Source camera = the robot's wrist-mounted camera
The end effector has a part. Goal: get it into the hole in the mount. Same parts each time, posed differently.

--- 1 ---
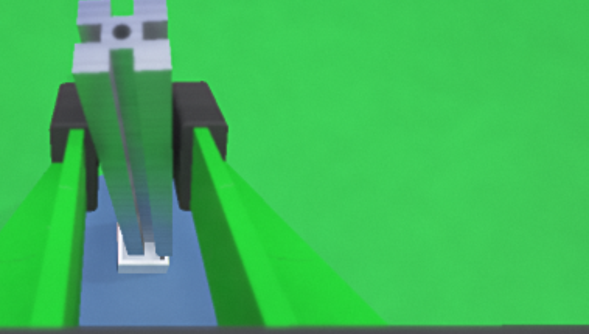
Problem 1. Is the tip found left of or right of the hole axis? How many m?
Right, 0.0019 m

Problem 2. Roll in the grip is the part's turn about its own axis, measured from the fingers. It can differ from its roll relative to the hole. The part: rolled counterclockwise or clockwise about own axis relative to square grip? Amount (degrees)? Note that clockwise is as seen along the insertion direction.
Clockwise, 2 deg

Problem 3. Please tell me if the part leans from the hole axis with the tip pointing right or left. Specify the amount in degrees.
Right, 5 deg

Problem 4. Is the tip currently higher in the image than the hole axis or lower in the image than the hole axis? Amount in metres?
Lower, 0.0014 m

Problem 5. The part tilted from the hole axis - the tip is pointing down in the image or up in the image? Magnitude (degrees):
0 deg

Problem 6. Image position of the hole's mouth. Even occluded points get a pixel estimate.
[142, 236]

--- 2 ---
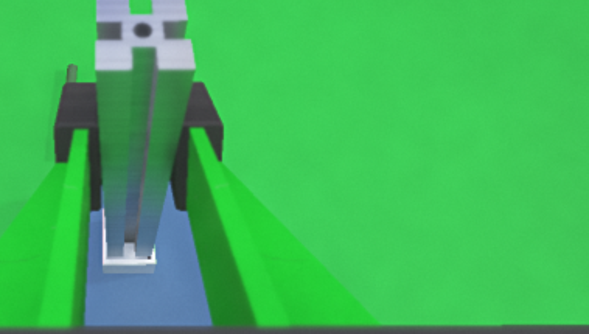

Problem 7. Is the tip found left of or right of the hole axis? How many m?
0.0000 m

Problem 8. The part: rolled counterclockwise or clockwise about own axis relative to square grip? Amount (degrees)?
0 deg

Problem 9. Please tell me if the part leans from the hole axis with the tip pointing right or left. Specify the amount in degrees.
0 deg

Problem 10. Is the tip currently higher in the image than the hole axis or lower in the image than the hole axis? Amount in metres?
0.0000 m

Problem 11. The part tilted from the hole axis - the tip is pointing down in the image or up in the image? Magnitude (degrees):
0 deg

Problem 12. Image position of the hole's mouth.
[128, 235]

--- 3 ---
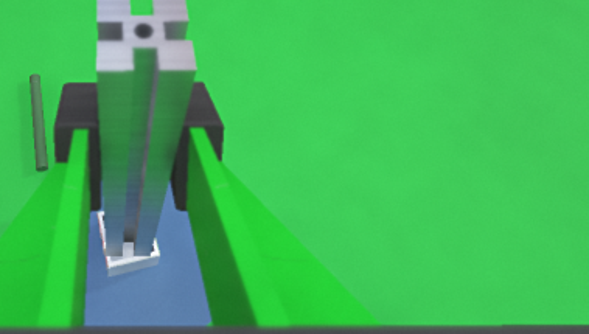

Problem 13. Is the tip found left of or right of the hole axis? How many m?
Left, 0.0001 m

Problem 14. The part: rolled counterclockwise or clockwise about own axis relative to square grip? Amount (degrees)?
0 deg

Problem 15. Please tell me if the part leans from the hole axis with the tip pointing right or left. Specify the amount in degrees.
0 deg

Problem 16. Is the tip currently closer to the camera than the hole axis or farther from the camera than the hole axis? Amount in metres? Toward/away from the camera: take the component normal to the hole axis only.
0.0000 m

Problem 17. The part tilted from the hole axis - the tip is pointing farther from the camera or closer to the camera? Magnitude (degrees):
0 deg

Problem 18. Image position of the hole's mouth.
[127, 232]

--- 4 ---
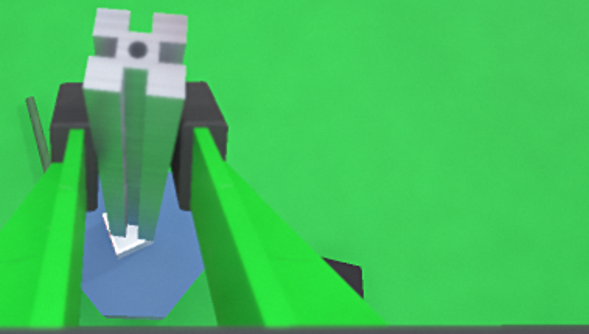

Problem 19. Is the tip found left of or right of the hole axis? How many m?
Right, 0.0033 m

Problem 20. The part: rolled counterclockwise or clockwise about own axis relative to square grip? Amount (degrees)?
Clockwise, 8 deg

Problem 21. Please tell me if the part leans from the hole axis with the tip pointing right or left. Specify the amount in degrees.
Left, 1 deg

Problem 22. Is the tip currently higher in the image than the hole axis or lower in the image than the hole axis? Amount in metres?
Lower, 0.0065 m

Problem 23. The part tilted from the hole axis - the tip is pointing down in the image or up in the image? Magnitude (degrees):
0 deg

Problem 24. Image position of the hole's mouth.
[127, 225]

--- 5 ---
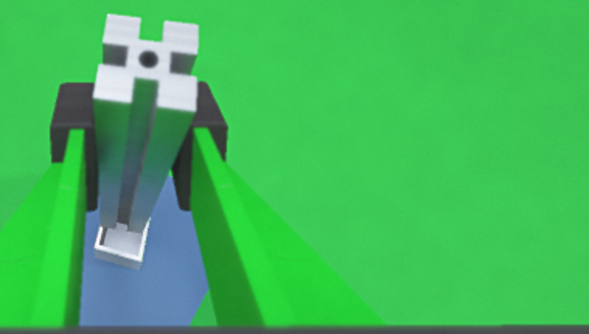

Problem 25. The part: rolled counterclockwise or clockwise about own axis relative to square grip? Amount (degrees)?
Clockwise, 8 deg

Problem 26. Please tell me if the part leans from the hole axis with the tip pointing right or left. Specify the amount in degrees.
Left, 1 deg

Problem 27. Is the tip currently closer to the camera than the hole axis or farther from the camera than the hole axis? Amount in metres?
Farther, 0.0026 m

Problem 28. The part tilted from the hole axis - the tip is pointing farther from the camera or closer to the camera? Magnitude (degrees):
Farther, 7 deg

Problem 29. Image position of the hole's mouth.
[123, 229]

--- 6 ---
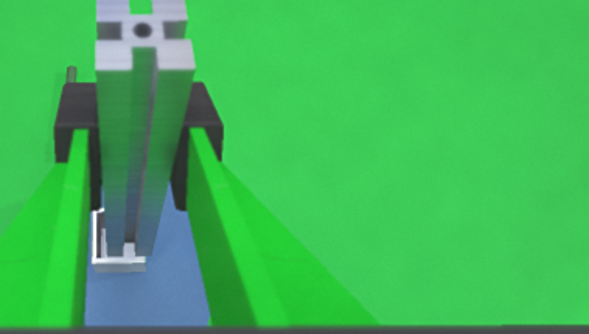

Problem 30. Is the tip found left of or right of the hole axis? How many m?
Right, 0.0037 m

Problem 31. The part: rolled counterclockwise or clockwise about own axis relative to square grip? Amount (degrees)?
0 deg

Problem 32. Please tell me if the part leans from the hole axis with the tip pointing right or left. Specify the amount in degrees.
Left, 4 deg

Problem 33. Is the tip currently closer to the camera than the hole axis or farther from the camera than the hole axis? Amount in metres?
Closer, 0.0010 m

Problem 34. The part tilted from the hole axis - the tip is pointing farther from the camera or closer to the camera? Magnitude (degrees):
Farther, 1 deg

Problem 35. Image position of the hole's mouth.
[117, 233]
